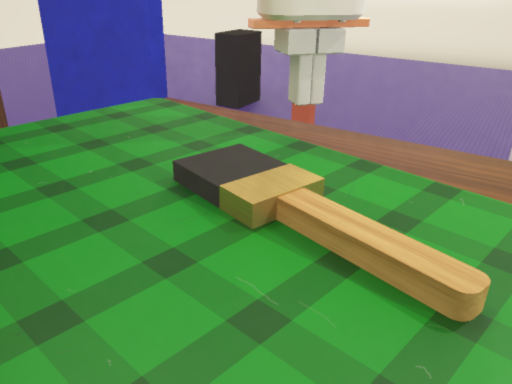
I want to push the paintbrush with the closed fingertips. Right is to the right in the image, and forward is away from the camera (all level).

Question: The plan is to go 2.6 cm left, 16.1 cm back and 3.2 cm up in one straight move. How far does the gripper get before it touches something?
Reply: All the way
